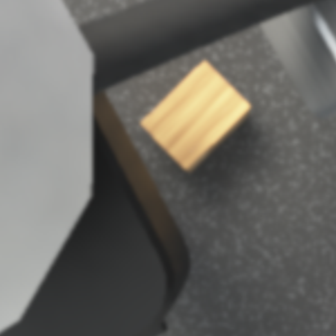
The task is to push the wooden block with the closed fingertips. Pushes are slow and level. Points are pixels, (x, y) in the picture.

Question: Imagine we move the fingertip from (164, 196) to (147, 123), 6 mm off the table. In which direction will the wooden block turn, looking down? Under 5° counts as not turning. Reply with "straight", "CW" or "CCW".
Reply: CW
